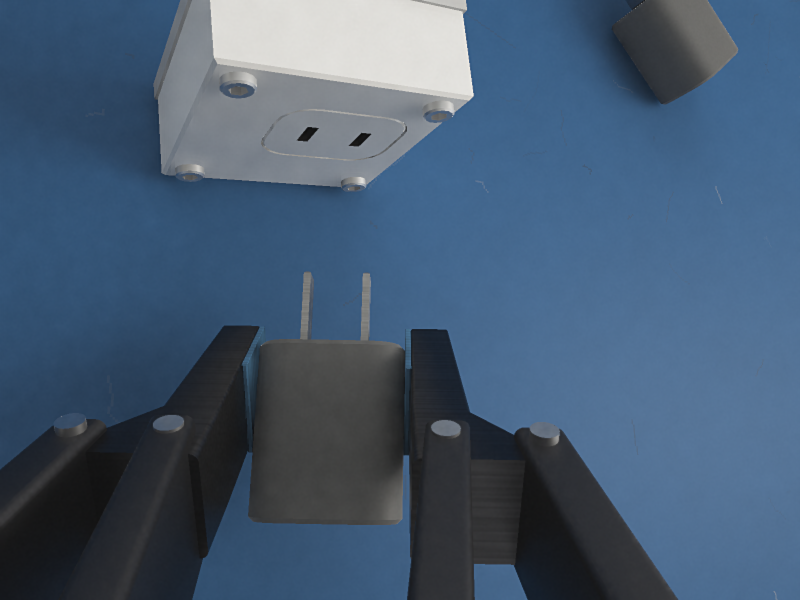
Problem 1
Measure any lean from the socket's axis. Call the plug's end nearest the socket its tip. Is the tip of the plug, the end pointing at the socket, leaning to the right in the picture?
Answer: Yes
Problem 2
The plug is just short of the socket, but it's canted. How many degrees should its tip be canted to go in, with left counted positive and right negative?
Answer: +7°
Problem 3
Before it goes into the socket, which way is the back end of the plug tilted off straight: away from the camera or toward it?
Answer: The back end is tilted 4° toward the camera.
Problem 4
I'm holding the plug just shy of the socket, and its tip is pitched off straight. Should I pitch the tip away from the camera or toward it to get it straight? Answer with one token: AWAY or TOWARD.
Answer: TOWARD
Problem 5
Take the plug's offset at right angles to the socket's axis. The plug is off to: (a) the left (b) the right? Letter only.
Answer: a
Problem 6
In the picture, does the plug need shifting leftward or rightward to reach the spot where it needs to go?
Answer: It needs shifting rightward.
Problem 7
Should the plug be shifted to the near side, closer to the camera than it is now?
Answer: Yes
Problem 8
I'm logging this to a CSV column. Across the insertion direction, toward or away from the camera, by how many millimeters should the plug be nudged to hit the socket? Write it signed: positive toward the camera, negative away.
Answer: 2
